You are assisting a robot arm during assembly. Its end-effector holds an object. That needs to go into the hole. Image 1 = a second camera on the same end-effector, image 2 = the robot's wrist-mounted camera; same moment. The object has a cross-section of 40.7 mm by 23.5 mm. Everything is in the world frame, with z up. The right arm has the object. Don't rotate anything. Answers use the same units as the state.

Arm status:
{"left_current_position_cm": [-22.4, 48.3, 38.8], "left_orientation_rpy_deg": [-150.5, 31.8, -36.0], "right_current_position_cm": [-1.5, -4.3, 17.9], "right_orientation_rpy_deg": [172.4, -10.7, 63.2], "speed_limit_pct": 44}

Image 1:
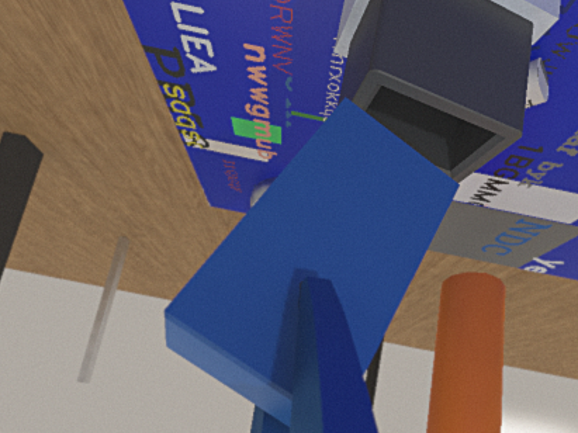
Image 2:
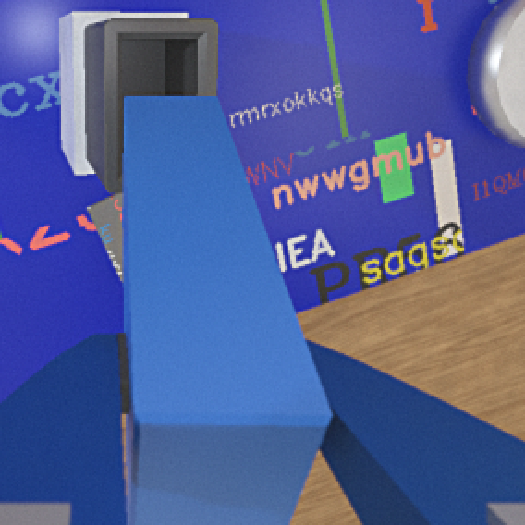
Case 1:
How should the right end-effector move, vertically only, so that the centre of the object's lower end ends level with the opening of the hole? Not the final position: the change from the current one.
[0.0, 0.0, -1.8]
